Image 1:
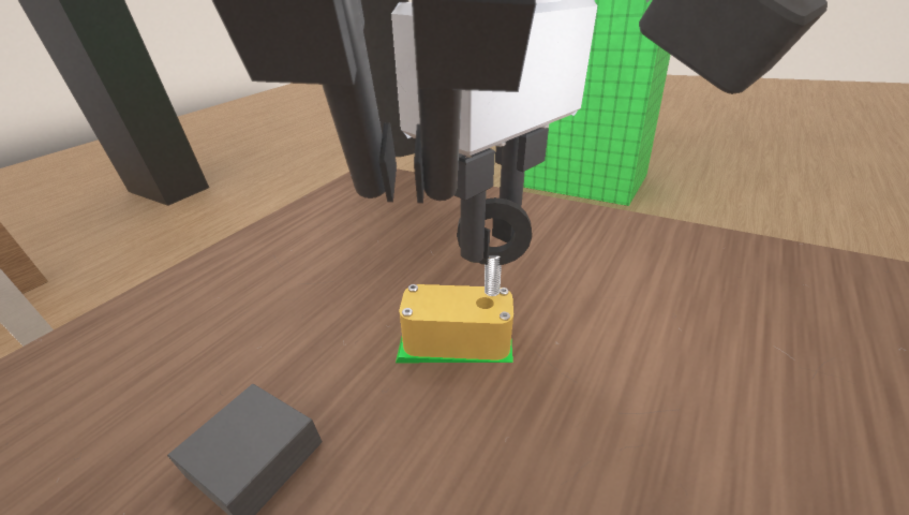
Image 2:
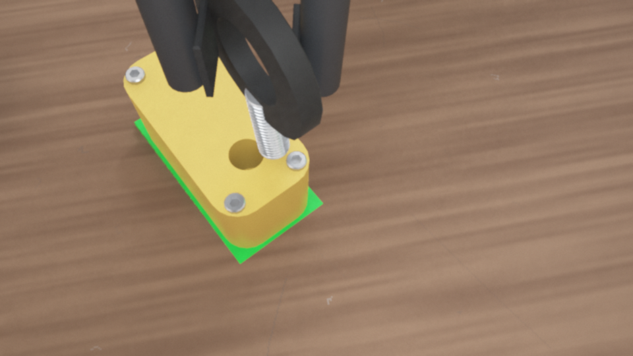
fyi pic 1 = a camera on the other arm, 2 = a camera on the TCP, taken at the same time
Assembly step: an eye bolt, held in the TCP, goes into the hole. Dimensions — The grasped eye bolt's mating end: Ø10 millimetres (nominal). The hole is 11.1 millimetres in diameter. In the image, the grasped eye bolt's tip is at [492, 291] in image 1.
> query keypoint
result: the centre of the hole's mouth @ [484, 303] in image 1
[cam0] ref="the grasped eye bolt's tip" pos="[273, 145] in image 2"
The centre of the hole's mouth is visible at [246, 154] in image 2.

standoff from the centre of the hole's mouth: 3.1 mm
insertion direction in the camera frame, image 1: [0.00, 0.81, 0.58]

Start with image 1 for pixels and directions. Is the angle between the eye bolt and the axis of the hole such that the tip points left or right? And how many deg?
right, 1°
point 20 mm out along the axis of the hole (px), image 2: [239, 120]

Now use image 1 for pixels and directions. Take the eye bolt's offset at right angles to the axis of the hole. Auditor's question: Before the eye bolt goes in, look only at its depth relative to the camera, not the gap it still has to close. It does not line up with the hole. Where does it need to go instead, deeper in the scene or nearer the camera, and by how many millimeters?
Nearer the camera, 7.8 mm

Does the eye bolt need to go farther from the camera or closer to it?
Closer to the camera, by 7.8 mm.

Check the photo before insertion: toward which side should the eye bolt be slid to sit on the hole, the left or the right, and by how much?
The left, 4.0 mm

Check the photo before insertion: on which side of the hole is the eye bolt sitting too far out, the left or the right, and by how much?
The right, 4.0 mm
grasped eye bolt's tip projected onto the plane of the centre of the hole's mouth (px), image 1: [491, 295]
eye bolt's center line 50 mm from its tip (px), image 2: [253, 38]

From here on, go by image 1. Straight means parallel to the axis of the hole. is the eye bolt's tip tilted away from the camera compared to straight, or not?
yes

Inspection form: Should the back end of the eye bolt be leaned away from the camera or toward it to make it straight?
The back end should be leaned 3° away from the camera.
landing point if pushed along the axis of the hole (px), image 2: [274, 150]
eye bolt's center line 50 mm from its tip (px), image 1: [494, 223]
